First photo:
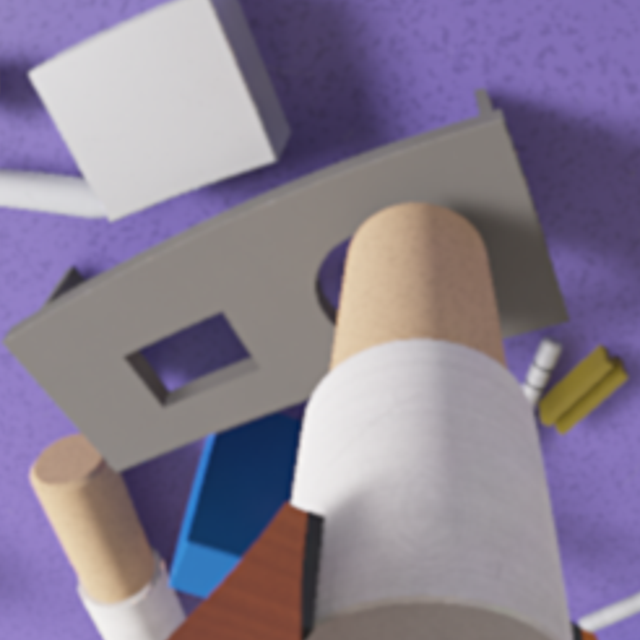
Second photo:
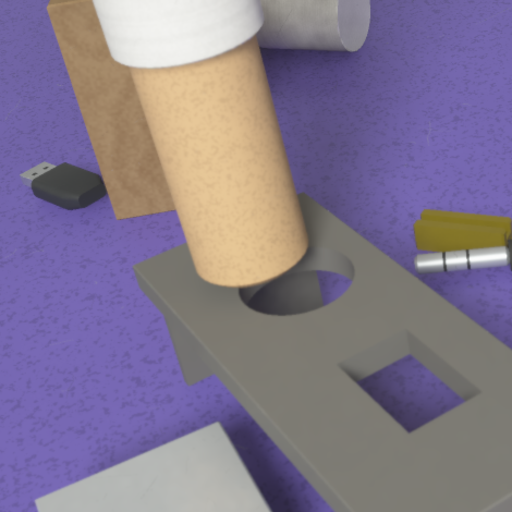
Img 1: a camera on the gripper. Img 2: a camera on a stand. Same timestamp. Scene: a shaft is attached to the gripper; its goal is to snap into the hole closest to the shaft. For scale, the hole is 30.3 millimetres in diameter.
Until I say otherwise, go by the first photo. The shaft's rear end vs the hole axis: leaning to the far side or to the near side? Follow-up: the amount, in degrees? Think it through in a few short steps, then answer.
Tip at [417, 261]
50 mm back along its center line: [419, 389]
If it were straight, that would be at [416, 396]
The difference has a component of 7.5 px to the near side
At about 4.67 px/mm, that's 7.5 / 4.67 = 1.6 mm
Its rear end leans asin(1.6 / 50) = 2° that way, so its tip points to the far side
Answer: 2° to the near side

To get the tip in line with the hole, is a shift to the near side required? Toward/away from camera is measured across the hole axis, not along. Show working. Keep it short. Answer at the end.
The first photo: tip at [417, 261], hole at [381, 288]
The second photo: tip at [253, 258], hole at [296, 279]
Let g be the gap along the axis, d the offset away from the first photo's camera, and s the offset to the right in the first photo
s ≈ 7.8 mm
In the first photo it looks -6.8 mm out along the axis: 0.5 g + 0.87 d - 0.04 s = -6.8
In the second photo it looks 8.0 mm out along the axis: 0.83 g - 0.02 d + 0.55 s = 8.0
Solving: g = 4.2 mm, d = -9.9 mm
Answer: No
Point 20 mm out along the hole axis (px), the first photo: [377, 334]
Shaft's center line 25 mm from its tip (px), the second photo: [229, 175]
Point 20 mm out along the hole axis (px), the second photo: [281, 214]
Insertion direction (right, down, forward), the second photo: [0.12, 0.82, 0.56]
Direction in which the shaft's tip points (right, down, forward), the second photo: [0.15, 0.82, 0.56]
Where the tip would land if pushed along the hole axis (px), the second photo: [256, 271]
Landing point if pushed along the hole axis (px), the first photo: [417, 252]

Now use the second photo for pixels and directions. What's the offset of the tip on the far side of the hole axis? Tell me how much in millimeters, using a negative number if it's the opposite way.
8.4

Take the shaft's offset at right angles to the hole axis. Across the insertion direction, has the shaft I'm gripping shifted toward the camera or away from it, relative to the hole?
It has shifted away from the camera.
